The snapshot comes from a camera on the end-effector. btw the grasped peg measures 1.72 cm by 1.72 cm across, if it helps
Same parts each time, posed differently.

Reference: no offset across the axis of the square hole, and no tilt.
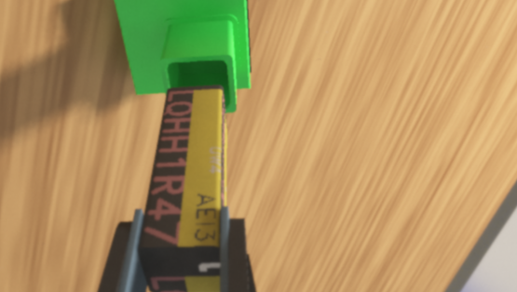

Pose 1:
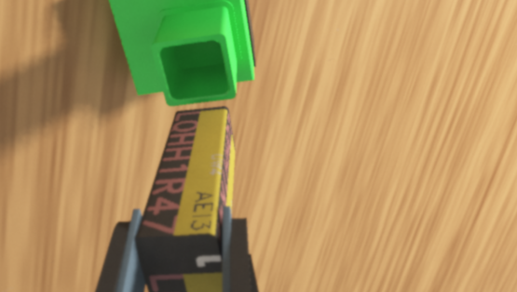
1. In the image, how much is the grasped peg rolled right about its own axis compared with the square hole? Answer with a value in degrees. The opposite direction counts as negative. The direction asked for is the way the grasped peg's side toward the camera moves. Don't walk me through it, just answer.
1
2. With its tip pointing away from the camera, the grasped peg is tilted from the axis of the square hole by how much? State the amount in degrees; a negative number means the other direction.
5
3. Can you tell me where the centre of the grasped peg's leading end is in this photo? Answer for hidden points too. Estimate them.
x=205, y=132
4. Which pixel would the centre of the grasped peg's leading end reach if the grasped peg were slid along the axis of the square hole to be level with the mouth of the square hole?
x=207, y=115
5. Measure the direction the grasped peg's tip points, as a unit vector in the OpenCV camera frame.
[0.10, -0.41, 0.91]

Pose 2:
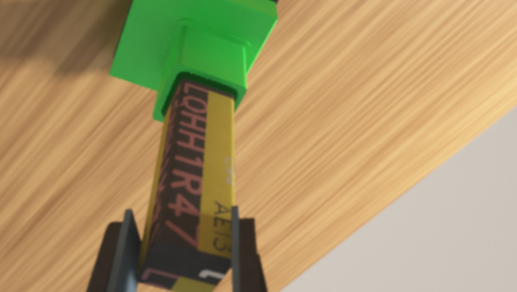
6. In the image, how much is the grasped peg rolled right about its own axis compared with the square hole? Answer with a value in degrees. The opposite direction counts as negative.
0
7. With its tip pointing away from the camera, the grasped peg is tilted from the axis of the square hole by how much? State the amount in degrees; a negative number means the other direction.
0
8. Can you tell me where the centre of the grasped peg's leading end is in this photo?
x=198, y=106
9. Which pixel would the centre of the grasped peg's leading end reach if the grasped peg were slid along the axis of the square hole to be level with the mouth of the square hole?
x=198, y=105
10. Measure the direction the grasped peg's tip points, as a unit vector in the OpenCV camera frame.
[0.05, -0.59, 0.81]

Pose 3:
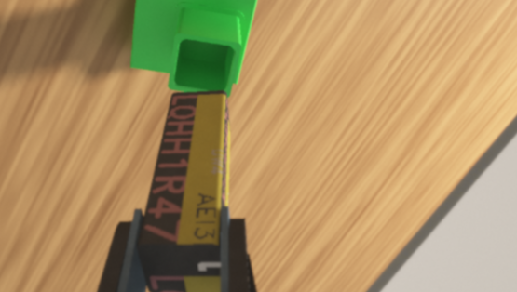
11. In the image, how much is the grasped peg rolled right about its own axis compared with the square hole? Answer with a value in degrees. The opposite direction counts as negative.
-15
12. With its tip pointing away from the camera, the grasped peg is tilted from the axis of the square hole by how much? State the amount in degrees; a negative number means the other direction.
-1
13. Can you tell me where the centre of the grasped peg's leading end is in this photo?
x=201, y=114
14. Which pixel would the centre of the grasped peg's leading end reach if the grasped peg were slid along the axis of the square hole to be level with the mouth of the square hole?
x=204, y=71
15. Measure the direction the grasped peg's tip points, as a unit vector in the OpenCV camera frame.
[0.07, -0.54, 0.84]
